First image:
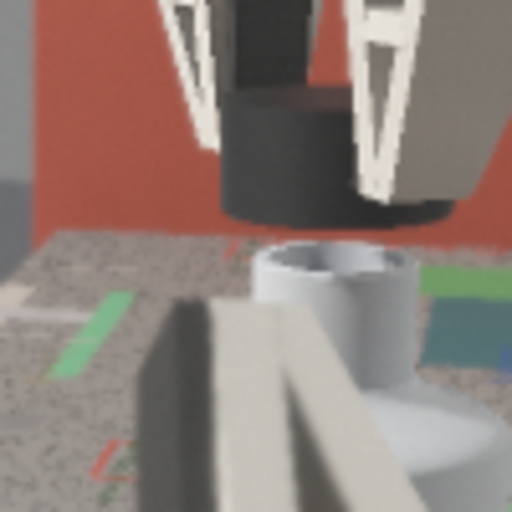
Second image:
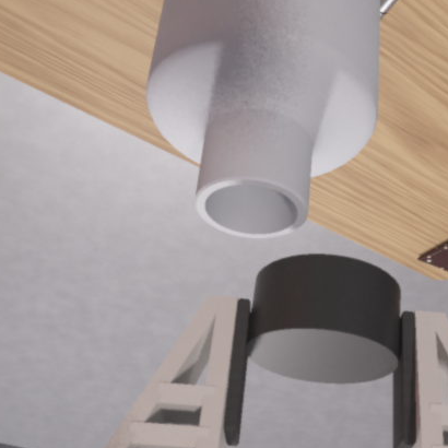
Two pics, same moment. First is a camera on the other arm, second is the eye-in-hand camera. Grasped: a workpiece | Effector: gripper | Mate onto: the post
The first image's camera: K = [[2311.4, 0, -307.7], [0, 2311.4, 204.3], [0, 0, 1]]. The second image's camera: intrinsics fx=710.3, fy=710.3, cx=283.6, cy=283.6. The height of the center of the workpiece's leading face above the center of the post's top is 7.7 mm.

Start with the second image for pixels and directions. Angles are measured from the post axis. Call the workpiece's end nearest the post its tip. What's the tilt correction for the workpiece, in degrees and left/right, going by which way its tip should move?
2° left
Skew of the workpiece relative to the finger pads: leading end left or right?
right
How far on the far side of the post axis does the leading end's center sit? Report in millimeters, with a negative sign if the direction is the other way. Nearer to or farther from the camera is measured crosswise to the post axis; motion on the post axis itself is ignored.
7.7
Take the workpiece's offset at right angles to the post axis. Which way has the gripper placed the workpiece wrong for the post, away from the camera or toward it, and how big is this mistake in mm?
Away from the camera, 7.7 mm.
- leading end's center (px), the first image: [335, 212]
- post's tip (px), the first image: [335, 258]
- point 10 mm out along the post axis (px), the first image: [338, 163]
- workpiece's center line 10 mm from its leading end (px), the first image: [336, 110]
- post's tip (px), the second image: [251, 210]
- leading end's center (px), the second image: [327, 287]
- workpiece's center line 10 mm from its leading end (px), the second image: [322, 349]
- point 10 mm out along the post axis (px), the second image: [244, 271]
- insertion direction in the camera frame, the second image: [0.07, -0.90, 0.44]
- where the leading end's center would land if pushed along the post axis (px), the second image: [330, 243]
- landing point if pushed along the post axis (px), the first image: [333, 289]
